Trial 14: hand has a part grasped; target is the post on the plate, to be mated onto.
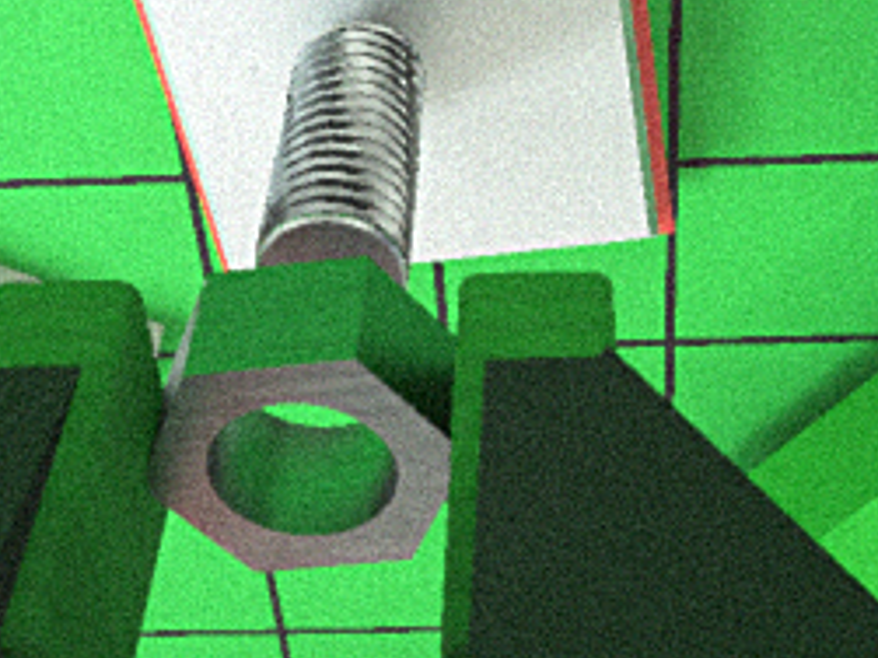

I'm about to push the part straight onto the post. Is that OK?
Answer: Yes. It's lined up and straight, so guide it straight on.
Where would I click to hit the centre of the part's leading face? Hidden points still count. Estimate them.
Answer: (318, 363)
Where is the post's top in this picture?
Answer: (330, 277)
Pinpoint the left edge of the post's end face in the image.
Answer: (254, 266)
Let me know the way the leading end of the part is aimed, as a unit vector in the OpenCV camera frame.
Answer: [0.03, -0.60, 0.80]
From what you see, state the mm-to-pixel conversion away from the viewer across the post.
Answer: 10.0
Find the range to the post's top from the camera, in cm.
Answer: 12.5 cm
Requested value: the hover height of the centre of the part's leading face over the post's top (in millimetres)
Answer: 9
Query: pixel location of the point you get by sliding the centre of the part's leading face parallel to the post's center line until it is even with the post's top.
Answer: (330, 277)
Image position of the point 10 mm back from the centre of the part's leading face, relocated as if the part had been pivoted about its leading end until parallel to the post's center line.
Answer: (302, 469)
